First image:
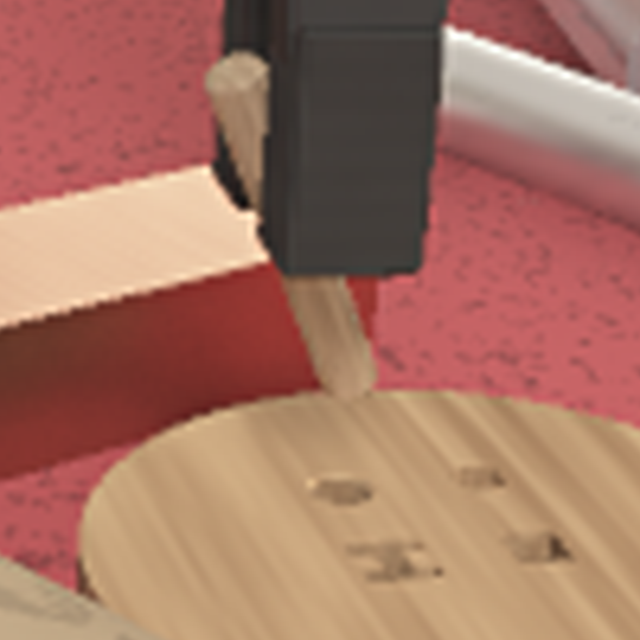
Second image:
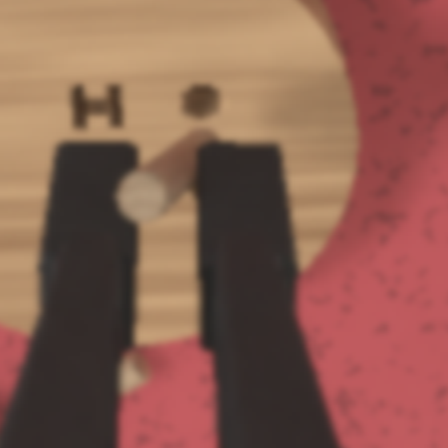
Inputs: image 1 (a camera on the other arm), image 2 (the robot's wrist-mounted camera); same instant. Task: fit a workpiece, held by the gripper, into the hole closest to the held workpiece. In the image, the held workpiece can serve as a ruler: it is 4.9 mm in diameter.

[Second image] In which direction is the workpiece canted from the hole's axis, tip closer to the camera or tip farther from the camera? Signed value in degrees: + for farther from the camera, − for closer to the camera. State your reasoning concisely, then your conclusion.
Tip at (202, 147)
30 mm back along its center line: (151, 190)
If it were straight, that would be at (210, 314)
The difference has a component of 104.9 px closer to the camera
At about 8.26 px/mm, that's 104.9 / 8.26 = 12.7 mm
Its tail end leans asin(12.7 / 30) = 25° that way, so its tip points farther from the camera
Answer: +25
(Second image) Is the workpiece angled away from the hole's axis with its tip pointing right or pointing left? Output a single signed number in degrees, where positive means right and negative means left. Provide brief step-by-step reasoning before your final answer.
Tip at (202, 147)
30 mm back along its center line: (151, 190)
If it were straight, that would be at (210, 314)
The difference has a component of 52.1 px left
At about 10.23 px/mm, that's 52.1 / 10.23 = 5.1 mm
Its tail end leans asin(5.1 / 30) = 10° that way, so its tip points right
Answer: +10
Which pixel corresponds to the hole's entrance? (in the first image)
(340, 489)
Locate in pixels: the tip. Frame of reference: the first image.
(351, 382)
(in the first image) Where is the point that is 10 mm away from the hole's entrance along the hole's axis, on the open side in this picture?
(350, 385)
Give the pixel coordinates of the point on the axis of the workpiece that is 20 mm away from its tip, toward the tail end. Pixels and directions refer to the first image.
(284, 206)
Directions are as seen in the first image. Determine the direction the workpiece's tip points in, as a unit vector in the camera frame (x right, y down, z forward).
[0.29, 0.63, 0.72]
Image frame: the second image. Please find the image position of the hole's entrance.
(201, 102)
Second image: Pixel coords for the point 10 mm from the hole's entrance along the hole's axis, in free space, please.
(203, 145)
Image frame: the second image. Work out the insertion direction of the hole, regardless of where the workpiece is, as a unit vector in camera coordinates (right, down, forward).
[0.03, -0.44, 0.90]
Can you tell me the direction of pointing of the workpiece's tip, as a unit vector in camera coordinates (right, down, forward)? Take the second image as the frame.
[0.22, -0.02, 0.97]
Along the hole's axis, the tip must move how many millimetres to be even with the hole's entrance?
10.3 mm
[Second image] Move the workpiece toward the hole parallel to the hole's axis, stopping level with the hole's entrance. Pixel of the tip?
(200, 103)
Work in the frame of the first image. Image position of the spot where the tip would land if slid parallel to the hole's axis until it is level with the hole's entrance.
(341, 489)
